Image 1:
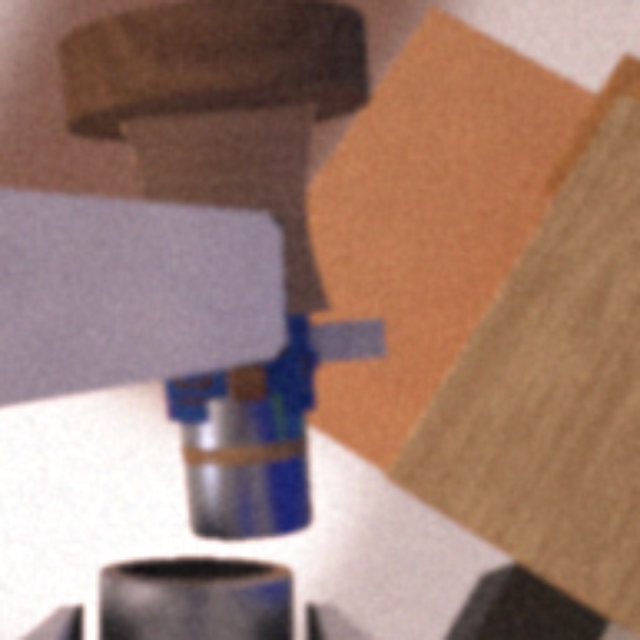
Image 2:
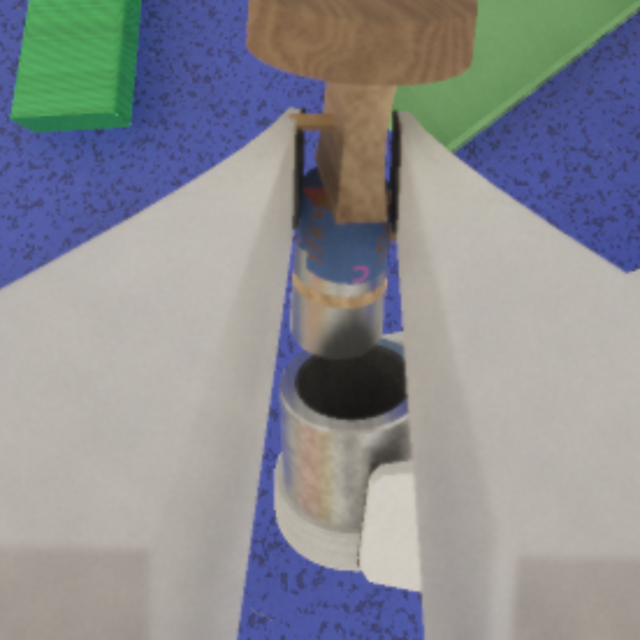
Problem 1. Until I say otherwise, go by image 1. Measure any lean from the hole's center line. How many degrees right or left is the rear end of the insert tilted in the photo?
5° left.
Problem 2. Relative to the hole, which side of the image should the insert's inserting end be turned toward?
Left
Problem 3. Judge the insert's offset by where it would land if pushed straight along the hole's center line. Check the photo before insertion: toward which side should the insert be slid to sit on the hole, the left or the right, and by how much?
The left, 7.7 mm
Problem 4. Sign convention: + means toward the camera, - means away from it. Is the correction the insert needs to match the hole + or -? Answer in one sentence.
The correction is +.
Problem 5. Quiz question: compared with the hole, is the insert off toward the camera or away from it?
Away from it
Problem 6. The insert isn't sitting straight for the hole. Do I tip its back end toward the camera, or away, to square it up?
Away
